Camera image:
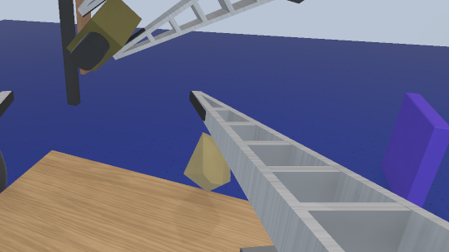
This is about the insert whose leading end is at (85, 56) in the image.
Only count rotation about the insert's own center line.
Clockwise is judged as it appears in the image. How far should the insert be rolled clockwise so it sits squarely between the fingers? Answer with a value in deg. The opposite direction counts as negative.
16.9
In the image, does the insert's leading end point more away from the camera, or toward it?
toward
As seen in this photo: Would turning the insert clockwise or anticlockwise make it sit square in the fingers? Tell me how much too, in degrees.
clockwise, 16.9°
